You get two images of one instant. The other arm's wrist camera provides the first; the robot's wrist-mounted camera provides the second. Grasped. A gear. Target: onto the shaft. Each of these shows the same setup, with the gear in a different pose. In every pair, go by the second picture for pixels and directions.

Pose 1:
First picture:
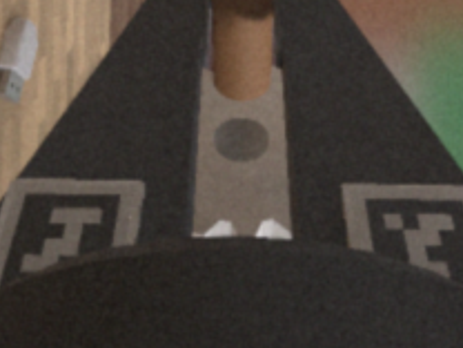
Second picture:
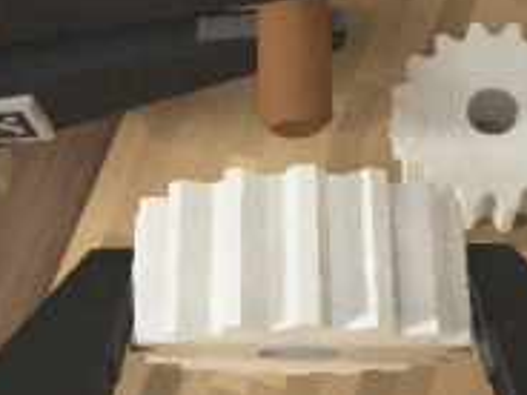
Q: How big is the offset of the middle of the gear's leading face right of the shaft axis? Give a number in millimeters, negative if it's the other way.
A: 0.0
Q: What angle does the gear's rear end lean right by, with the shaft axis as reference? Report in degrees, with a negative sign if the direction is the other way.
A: 0
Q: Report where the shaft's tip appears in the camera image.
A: x=295, y=129
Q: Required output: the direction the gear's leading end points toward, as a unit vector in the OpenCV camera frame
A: [0.01, -0.92, 0.39]

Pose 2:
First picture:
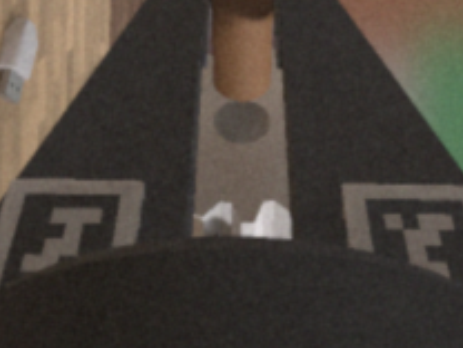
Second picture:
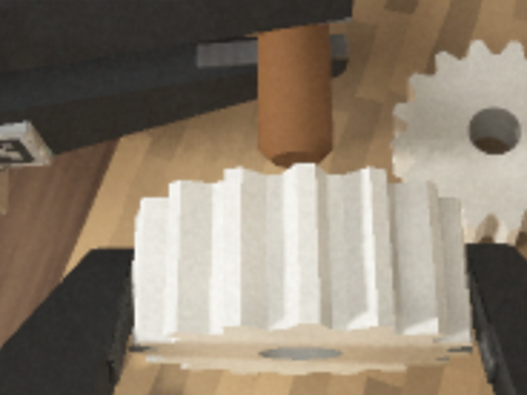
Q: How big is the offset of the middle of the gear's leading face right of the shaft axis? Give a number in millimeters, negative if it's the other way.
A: 0.0
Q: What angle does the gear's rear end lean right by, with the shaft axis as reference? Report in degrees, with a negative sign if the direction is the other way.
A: 0
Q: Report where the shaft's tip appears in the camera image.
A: x=296, y=160
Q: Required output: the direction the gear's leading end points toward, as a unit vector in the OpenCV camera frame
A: [0.00, -0.92, 0.39]

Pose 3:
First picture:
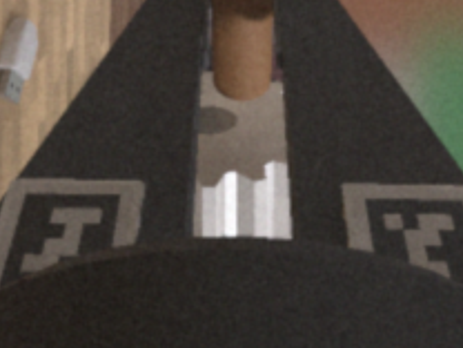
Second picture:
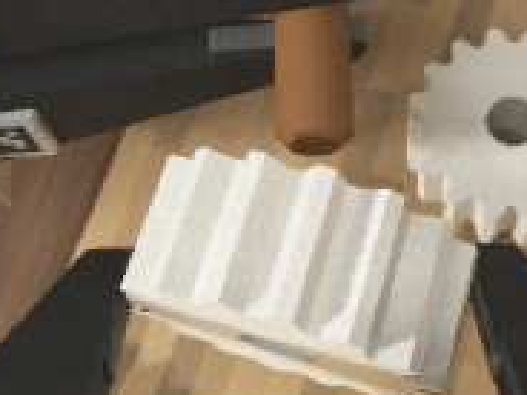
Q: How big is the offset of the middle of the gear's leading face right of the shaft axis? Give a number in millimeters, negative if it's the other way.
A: -0.2
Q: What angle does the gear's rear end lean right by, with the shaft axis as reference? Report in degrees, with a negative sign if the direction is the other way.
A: -18
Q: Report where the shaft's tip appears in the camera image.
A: x=315, y=147
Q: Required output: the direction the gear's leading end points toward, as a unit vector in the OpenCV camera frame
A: [0.31, -0.88, 0.35]

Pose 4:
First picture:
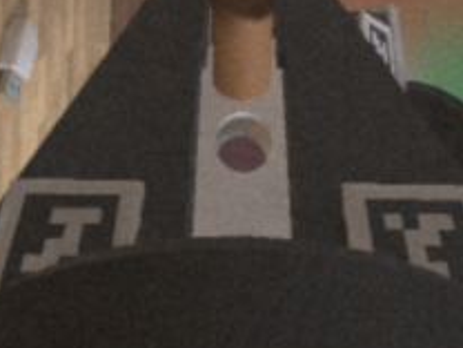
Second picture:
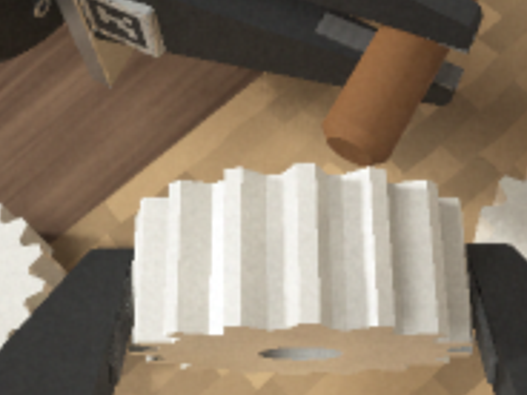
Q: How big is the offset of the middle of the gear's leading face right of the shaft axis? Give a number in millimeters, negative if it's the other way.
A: -1.7
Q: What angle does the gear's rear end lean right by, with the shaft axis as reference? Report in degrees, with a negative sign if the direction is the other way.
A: 30
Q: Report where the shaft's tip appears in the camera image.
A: x=349, y=151
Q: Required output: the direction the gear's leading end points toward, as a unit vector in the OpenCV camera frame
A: [0.00, -0.92, 0.39]

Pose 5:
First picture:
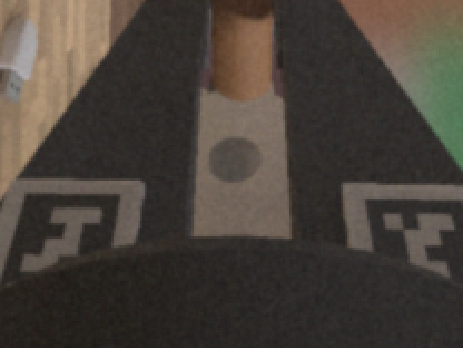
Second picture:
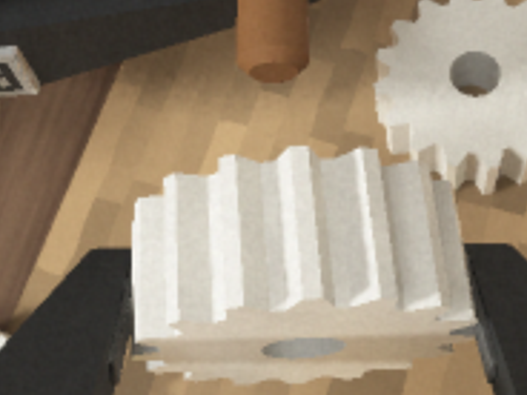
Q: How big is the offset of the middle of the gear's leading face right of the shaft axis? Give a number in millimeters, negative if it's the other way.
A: 2.6
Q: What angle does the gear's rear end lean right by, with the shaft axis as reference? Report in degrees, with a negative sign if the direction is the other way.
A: 4
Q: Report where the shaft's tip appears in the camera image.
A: x=273, y=72
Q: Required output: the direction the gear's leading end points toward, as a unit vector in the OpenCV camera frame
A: [-0.05, -0.88, 0.47]
